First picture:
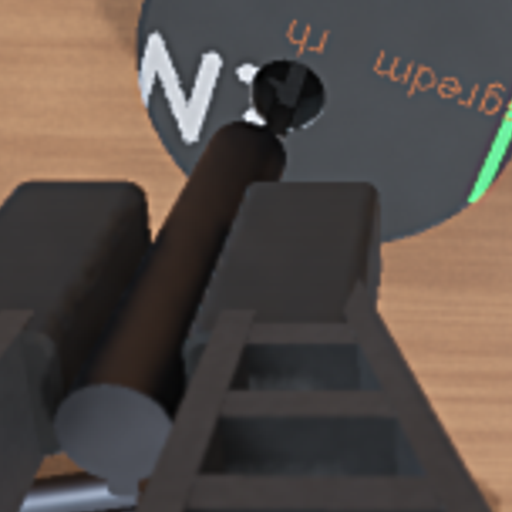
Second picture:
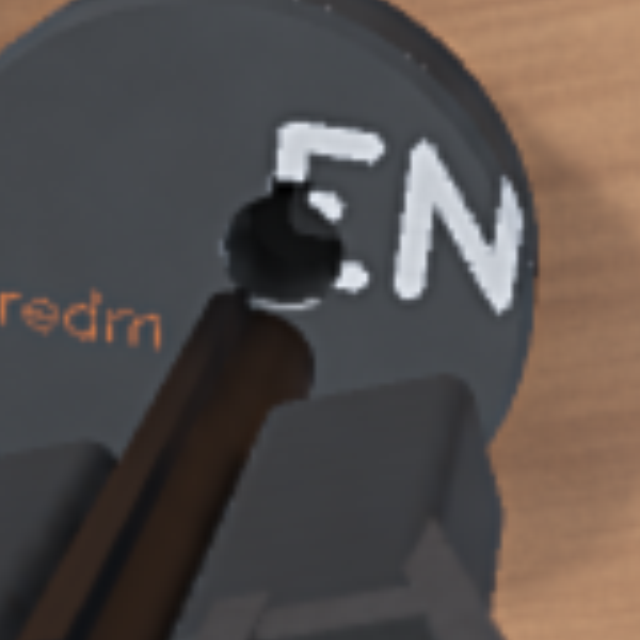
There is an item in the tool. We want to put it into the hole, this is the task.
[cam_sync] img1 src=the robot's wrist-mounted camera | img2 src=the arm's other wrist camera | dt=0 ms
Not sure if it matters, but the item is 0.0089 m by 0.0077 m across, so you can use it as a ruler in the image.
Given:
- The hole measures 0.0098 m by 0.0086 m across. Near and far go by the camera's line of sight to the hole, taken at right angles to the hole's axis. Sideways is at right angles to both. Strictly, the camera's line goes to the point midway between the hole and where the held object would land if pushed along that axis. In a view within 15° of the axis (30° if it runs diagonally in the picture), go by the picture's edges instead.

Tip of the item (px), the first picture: (246, 156)
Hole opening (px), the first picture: (286, 95)
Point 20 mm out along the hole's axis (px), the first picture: (253, 176)
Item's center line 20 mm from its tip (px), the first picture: (192, 270)
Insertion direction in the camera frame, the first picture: [0.03, -0.37, 0.93]
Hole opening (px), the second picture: (283, 253)
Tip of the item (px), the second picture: (252, 367)
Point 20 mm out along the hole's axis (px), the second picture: (224, 370)
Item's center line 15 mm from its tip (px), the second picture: (201, 478)
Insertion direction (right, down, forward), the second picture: [0.01, -0.35, 0.94]
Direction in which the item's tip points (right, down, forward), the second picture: [-0.01, -0.33, 0.94]
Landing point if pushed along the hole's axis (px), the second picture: (300, 263)
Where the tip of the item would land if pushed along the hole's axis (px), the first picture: (277, 87)

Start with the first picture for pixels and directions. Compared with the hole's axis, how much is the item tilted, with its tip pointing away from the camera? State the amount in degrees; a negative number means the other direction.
-1

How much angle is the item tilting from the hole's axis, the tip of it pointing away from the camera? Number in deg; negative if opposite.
-1

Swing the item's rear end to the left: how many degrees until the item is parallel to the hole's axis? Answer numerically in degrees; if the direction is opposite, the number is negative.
-1

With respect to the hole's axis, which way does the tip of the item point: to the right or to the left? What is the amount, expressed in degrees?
Right, 1°

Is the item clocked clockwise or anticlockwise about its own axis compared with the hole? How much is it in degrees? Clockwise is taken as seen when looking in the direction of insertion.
Anticlockwise, 21°

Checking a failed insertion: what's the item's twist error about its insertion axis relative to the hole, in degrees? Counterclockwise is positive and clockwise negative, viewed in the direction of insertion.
21°

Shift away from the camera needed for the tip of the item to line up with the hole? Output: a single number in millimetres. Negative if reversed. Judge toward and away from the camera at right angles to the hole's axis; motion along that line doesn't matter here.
0
